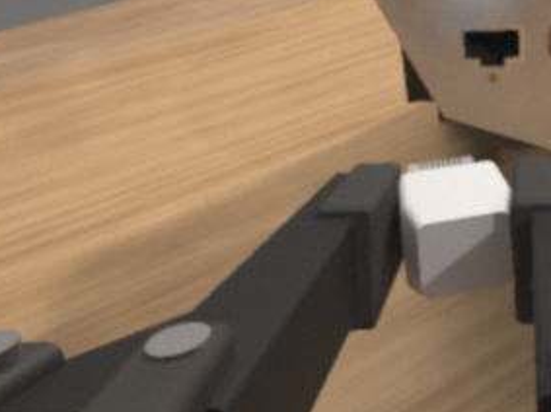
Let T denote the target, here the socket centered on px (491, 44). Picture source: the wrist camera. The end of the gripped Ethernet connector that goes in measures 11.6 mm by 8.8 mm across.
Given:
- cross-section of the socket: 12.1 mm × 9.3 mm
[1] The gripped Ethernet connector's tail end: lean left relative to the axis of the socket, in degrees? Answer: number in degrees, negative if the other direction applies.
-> -9

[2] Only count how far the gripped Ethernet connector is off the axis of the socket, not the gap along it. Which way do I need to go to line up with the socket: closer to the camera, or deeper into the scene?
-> Closer to the camera.

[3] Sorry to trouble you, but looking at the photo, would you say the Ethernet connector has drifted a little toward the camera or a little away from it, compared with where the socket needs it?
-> away

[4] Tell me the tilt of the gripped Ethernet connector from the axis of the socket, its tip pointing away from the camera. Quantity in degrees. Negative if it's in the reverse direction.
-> 25

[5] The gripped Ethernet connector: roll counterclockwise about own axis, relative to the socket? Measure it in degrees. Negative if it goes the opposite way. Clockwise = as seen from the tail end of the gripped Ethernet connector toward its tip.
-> 0
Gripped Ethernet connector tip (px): (440, 178)
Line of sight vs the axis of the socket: 30°
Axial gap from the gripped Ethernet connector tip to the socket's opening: 27.1 mm
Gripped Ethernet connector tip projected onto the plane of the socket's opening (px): (454, 93)
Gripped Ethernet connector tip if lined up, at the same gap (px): (486, 121)
